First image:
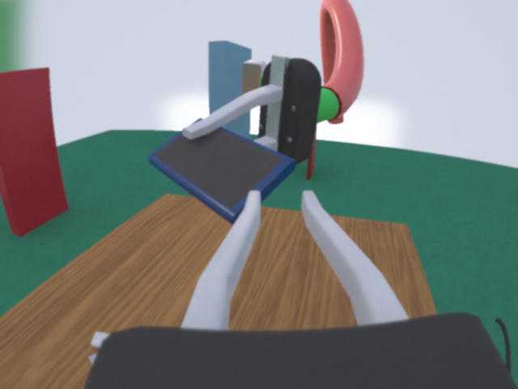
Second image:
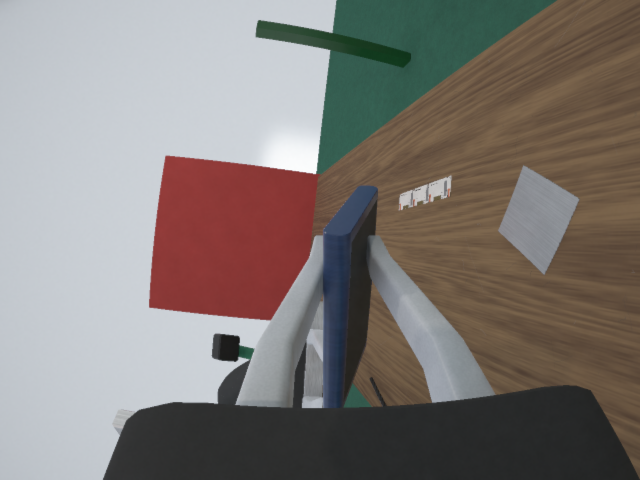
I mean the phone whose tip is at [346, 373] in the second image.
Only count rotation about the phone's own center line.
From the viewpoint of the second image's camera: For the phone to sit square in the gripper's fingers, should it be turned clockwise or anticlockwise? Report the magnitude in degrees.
19 degrees anticlockwise
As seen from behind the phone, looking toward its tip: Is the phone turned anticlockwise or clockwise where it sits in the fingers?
clockwise
